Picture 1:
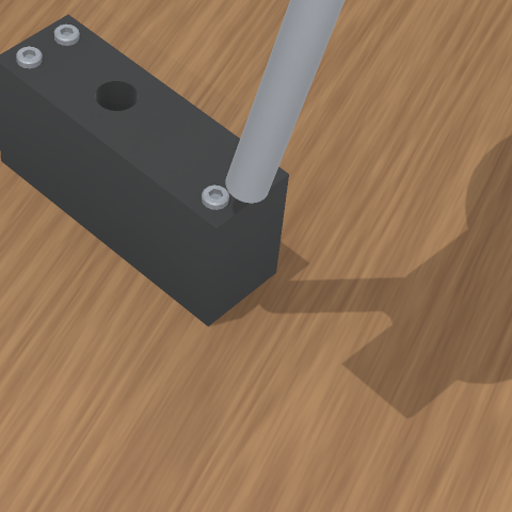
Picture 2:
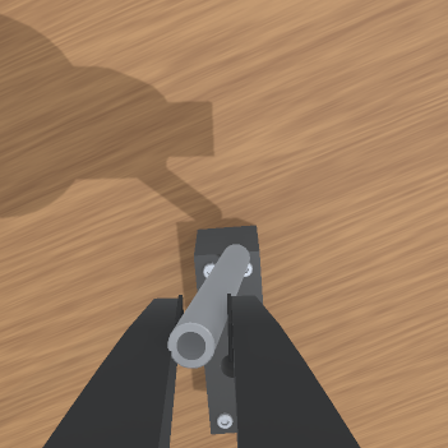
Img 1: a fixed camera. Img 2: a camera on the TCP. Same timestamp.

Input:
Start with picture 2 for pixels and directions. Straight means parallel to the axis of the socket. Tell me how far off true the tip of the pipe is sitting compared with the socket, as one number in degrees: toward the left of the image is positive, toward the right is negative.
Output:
-5°
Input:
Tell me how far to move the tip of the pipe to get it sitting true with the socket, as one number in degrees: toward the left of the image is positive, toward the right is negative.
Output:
5°
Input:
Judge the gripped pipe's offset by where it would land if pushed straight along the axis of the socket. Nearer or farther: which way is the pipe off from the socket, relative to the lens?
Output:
Nearer
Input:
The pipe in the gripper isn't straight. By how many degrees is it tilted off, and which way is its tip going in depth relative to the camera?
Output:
9°, tip away from the camera
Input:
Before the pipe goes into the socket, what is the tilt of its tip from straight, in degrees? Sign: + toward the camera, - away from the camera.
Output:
-9°
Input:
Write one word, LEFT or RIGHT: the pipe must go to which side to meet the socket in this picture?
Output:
LEFT
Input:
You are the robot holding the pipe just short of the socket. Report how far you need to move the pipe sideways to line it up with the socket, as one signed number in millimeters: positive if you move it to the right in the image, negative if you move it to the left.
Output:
-1.3 mm
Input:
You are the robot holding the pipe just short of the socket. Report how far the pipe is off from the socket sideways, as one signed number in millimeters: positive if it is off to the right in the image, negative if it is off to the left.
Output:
+1.3 mm
